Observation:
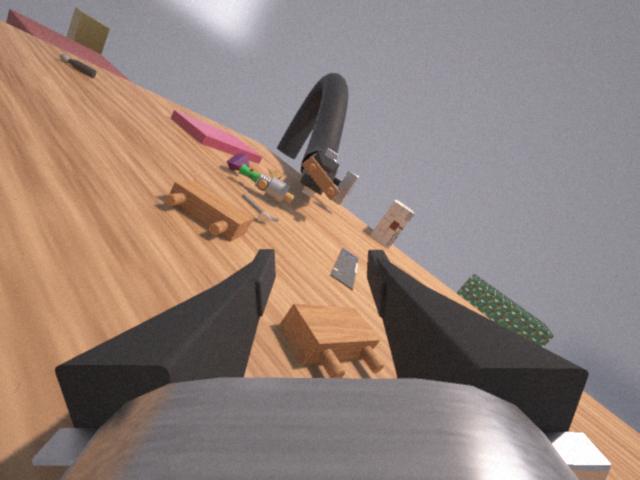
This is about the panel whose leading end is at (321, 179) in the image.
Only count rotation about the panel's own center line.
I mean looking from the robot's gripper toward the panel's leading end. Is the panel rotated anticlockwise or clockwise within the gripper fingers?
Anticlockwise

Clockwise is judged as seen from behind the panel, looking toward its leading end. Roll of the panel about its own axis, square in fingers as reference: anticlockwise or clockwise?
Anticlockwise
